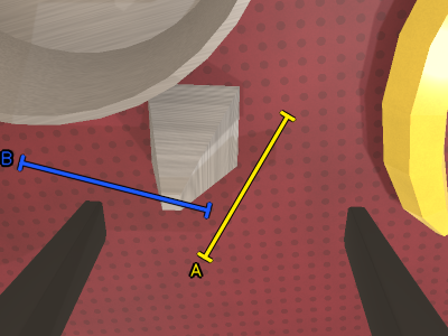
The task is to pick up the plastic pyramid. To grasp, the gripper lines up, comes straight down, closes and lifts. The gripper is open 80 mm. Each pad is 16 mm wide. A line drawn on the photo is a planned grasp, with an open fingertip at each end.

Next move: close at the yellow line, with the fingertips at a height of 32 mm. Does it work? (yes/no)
no
